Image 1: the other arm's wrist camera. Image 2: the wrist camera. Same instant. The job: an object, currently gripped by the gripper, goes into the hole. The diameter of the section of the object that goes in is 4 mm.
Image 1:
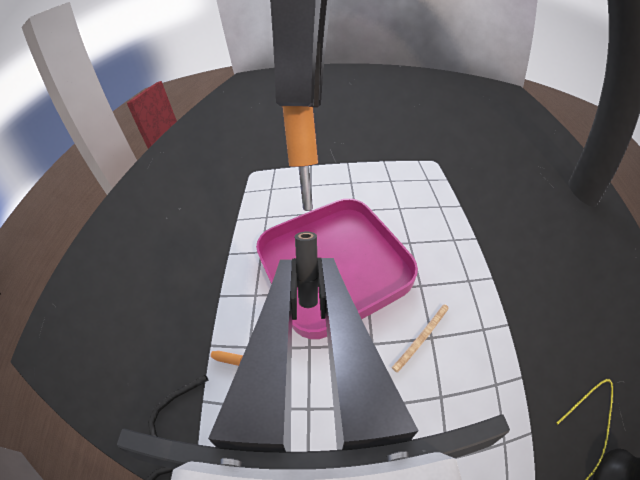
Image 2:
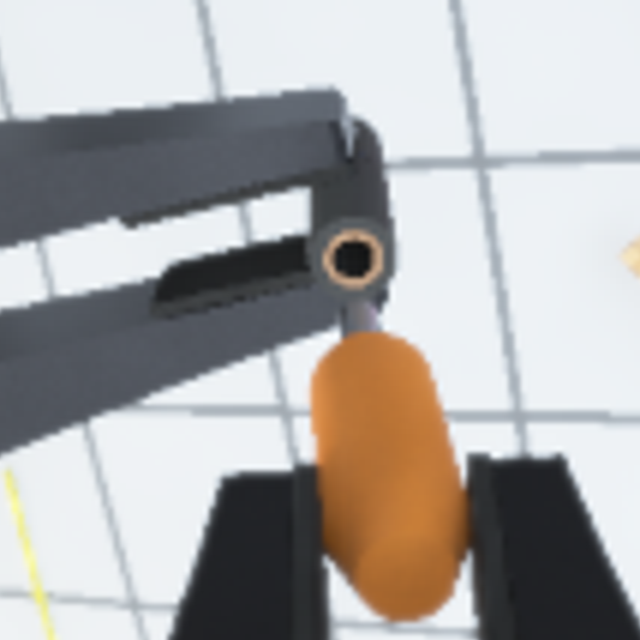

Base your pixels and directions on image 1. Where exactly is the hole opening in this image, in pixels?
(305,235)

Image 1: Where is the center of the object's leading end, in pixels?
(308,210)

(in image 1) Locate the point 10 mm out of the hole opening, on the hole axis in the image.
(305,212)

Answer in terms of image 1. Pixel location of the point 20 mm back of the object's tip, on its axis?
(302,158)

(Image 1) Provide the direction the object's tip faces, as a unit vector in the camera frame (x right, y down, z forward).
[0.10, 0.91, 0.40]

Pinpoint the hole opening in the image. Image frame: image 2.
(354,259)

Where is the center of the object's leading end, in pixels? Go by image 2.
(358,316)

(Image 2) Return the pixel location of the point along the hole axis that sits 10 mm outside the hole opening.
(357,299)

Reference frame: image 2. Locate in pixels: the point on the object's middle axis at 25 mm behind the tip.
(378,425)

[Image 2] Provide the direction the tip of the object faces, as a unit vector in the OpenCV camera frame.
[-0.09, -0.37, 0.92]

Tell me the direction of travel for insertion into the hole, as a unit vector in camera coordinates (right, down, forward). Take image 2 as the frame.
[-0.06, -0.44, 0.90]

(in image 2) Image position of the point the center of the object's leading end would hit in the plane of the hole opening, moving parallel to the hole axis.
(354,270)

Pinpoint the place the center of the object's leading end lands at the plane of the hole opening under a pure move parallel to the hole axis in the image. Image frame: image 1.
(308,236)

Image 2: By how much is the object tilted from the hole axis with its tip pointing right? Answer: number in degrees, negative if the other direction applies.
-2

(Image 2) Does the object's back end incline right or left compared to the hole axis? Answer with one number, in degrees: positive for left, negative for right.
-2

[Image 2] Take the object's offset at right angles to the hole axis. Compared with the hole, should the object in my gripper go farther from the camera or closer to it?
It should go closer to the camera.

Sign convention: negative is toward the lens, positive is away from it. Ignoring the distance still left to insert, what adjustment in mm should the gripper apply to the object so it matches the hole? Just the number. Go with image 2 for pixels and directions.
-1.3

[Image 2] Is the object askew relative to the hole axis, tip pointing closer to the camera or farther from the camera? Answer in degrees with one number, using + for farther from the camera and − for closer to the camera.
4
